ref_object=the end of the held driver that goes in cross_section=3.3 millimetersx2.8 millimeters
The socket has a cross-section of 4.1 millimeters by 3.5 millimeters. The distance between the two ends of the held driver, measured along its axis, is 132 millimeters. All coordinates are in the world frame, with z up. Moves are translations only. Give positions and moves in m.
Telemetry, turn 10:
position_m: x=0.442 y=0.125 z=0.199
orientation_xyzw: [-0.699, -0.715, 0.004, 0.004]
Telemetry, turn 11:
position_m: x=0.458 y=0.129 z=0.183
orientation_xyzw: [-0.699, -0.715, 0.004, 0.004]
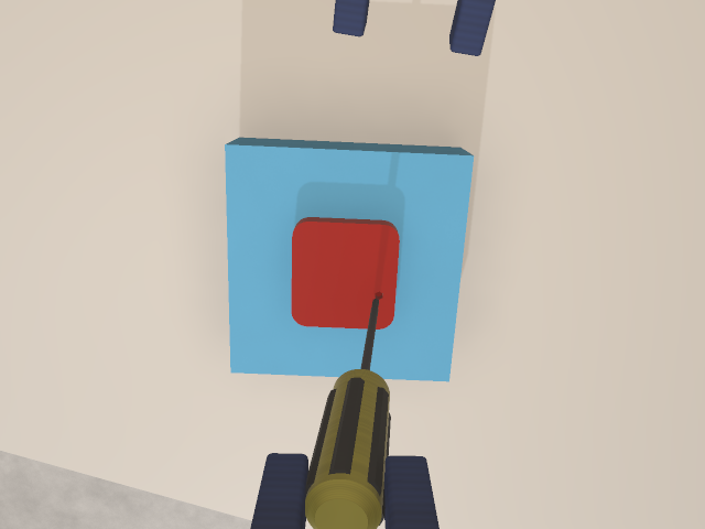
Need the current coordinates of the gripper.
x=0.458 y=0.129 z=0.183
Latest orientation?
[-0.699, -0.715, 0.004, 0.004]
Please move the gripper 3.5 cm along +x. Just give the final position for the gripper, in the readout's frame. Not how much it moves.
x=0.493 y=0.129 z=0.183
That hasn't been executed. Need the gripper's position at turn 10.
x=0.442 y=0.125 z=0.199
